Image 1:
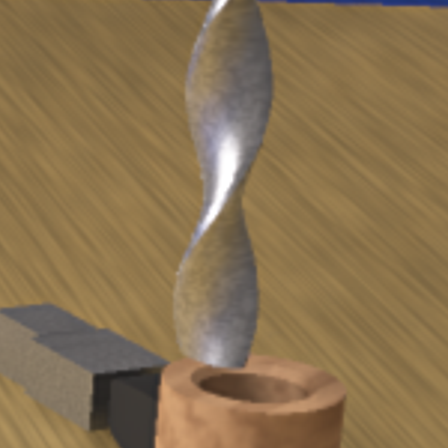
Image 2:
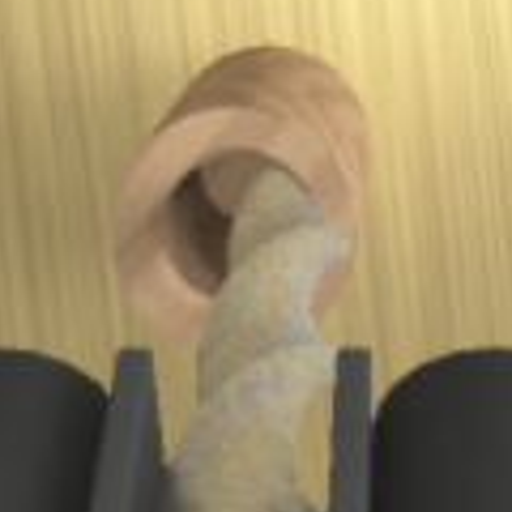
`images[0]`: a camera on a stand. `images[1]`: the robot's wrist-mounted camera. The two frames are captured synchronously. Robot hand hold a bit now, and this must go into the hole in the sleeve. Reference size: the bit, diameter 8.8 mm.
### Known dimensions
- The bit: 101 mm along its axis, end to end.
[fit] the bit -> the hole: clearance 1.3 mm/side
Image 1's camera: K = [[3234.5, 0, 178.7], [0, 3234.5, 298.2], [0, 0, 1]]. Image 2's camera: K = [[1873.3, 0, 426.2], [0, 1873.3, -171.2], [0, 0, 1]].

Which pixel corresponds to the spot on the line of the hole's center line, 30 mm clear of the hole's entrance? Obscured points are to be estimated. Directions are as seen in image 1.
(281, 99)
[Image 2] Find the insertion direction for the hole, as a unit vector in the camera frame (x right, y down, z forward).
[0.00, -0.03, 1.00]
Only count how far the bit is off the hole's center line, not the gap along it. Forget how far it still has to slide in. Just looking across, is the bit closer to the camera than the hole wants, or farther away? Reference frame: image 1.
closer
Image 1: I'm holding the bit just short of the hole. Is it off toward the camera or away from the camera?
It's off toward the camera.
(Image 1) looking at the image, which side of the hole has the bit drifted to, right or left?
left
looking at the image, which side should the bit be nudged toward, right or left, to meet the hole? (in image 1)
right
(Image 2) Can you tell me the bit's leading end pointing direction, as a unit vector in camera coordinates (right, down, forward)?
[-0.02, -0.09, 1.00]
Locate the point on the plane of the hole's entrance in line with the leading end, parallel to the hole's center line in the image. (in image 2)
(297, 209)
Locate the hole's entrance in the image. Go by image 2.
(233, 231)
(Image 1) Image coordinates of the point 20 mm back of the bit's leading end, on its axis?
(224, 166)
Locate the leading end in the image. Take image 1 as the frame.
(212, 358)
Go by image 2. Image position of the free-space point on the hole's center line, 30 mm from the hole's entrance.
(182, 353)
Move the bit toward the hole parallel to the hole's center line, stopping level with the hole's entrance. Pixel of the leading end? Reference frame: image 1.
(210, 386)
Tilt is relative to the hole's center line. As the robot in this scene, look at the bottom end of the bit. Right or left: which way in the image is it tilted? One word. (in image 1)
right
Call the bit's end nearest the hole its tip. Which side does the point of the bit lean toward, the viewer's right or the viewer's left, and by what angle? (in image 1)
The viewer's right, 2°
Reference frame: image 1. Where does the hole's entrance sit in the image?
(254, 382)
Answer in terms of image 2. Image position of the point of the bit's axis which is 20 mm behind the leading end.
(278, 310)
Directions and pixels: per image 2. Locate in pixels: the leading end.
(294, 218)
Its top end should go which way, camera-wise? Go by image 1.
Toward the camera.
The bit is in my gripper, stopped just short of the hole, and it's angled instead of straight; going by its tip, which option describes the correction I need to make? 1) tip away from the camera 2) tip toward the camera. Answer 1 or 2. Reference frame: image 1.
1
